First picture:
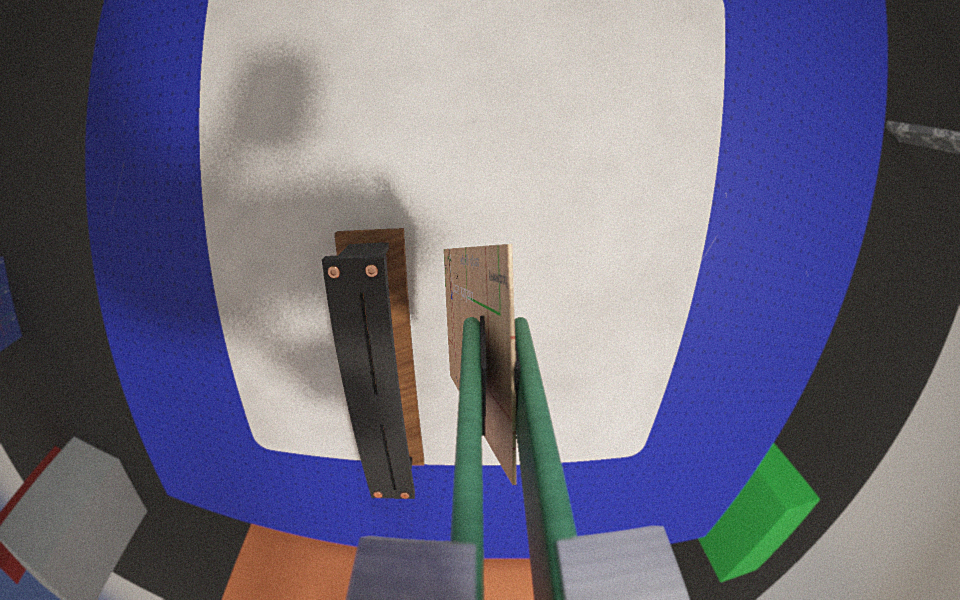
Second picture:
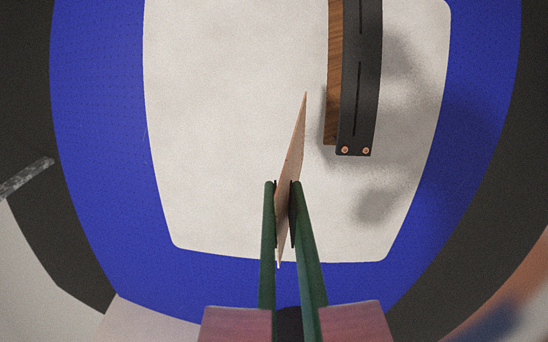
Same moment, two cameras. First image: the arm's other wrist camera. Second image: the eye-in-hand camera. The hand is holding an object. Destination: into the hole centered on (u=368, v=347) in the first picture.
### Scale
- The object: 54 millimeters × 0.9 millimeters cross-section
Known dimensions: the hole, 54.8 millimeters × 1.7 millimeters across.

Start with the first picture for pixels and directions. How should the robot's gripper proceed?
Swing the object's tail end 6 degrees left and 18 degrees farther from the camera, pivoting on its tip. Move the object 30.4 mm left and 30.6 mm farther from the camera. Then push it straight in.
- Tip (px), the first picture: [447, 313]
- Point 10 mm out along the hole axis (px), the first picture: [364, 358]
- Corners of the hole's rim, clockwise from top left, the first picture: [359, 294], [363, 294], [377, 394], [374, 393]
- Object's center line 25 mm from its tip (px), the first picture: [458, 324]
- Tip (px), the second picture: [304, 128]
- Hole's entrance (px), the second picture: [357, 99]
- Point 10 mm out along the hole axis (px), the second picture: [362, 102]
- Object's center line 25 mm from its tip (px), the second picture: [299, 150]
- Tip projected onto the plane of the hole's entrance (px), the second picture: [303, 125]
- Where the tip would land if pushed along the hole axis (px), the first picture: [447, 305]
